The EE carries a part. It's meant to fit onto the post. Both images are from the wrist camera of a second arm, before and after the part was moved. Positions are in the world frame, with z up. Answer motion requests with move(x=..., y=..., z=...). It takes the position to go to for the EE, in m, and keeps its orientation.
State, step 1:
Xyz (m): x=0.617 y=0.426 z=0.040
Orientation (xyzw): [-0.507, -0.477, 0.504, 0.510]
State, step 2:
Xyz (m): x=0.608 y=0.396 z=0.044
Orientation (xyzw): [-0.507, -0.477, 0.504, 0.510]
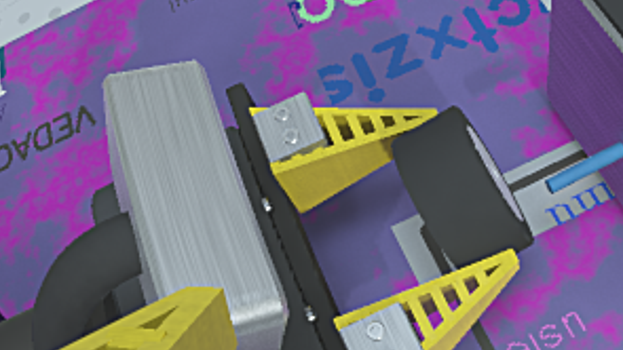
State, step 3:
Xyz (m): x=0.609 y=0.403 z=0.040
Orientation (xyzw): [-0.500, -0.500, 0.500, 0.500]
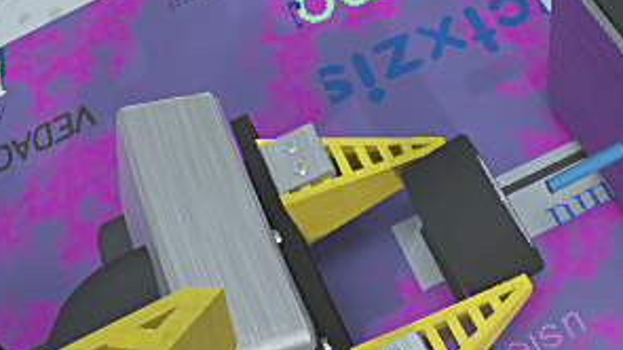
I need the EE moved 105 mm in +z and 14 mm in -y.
move(x=0.609, y=0.389, z=0.145)
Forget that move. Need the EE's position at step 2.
x=0.608 y=0.396 z=0.044
